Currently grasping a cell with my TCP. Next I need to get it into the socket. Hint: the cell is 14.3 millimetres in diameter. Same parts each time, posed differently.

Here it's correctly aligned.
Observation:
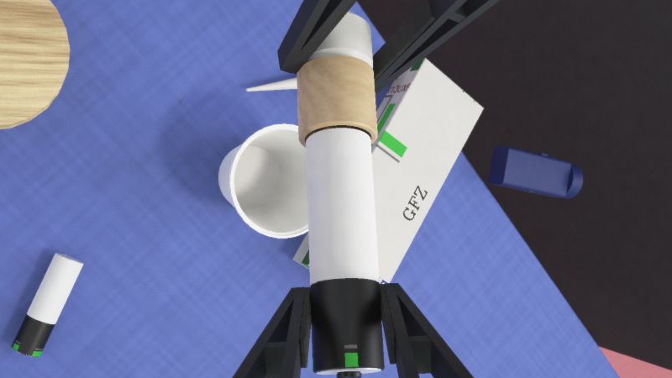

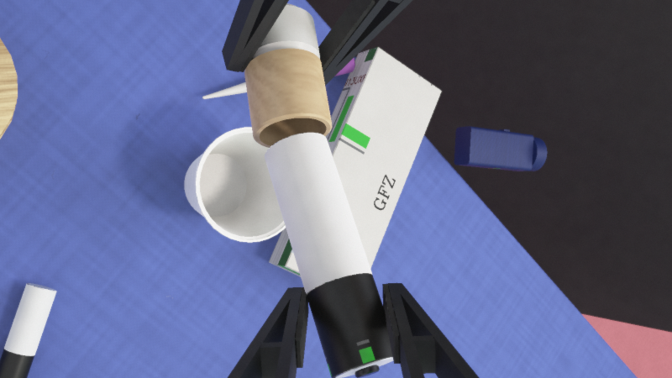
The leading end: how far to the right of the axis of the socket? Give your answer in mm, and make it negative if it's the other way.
0.0
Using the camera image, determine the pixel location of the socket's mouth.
[293, 133]
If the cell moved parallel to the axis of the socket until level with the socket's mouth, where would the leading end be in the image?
[293, 137]

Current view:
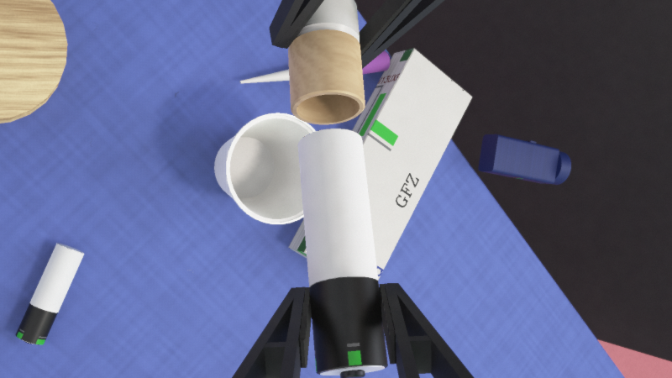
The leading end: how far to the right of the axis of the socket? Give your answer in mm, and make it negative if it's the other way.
-0.1
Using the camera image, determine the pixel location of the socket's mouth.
[328, 109]
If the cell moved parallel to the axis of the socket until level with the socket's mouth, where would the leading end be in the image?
[327, 98]

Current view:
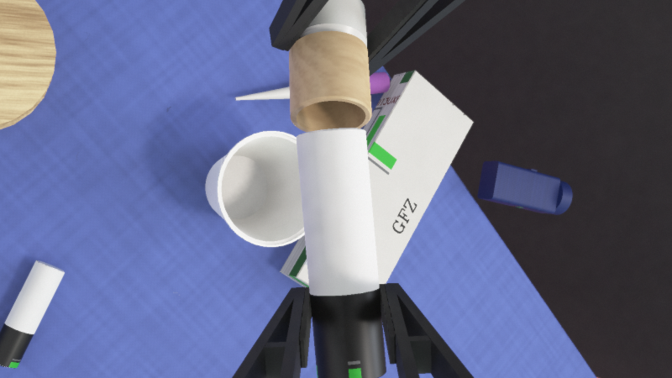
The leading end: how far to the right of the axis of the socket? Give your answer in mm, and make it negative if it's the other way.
-0.2
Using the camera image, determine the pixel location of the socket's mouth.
[331, 118]
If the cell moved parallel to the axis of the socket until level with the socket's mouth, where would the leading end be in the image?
[329, 108]

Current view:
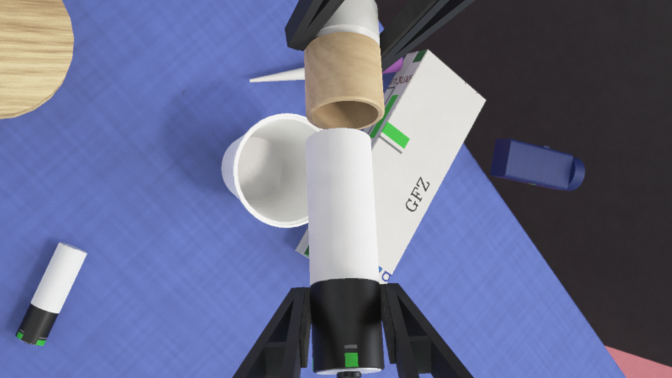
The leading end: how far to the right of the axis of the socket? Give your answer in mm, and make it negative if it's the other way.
-1.8
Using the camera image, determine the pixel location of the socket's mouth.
[345, 116]
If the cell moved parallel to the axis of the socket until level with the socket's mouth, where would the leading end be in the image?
[337, 118]
